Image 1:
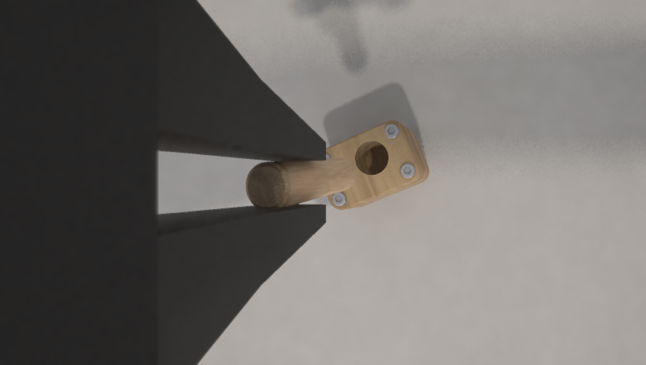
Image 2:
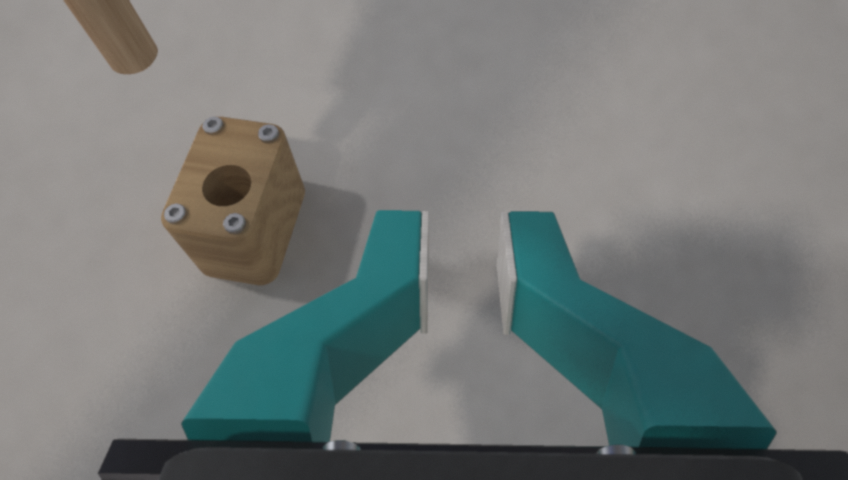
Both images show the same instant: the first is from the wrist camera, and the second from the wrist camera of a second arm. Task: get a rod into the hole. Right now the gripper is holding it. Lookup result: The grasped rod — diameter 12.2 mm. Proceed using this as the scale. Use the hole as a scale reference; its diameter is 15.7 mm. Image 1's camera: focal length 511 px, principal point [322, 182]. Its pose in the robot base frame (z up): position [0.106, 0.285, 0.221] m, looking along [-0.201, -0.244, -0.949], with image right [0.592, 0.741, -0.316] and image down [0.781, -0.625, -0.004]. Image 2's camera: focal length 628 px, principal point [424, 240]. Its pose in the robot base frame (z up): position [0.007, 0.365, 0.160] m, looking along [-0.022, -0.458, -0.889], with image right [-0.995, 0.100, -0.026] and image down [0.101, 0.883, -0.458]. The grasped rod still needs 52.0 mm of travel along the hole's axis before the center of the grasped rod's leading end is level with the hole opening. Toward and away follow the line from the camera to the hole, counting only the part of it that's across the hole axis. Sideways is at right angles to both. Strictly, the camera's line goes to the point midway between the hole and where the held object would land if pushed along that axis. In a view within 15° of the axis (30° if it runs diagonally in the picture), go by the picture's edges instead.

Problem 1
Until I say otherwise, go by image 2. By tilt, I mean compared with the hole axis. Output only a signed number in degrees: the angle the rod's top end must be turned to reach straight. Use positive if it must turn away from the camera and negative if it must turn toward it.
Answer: -3

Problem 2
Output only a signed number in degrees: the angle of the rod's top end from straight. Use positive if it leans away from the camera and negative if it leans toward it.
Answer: 3

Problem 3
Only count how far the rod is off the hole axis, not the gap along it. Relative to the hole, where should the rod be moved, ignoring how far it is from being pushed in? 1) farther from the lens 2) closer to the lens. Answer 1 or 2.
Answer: 2

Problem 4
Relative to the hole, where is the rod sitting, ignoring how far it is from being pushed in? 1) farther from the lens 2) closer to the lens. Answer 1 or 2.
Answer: 1
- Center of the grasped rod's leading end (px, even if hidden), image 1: [340, 174]
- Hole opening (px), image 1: [371, 158]
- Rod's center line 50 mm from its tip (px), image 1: [287, 183]
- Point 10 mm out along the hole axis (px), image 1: [366, 156]
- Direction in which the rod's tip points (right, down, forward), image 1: [0.31, -0.06, 0.95]
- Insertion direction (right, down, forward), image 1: [0.32, 0.00, 0.95]
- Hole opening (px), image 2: [226, 185]
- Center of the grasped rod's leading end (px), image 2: [135, 59]
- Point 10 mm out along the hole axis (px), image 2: [216, 167]
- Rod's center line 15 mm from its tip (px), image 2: [104, 10]
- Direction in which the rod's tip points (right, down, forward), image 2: [0.08, 0.49, 0.87]
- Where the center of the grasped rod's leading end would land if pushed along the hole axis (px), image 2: [205, 174]
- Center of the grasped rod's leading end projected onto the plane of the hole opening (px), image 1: [372, 176]

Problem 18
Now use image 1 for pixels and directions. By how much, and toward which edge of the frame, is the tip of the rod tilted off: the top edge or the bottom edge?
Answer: 4° toward the top edge

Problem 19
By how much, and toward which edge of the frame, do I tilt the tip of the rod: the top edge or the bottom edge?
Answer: 4° toward the bottom edge
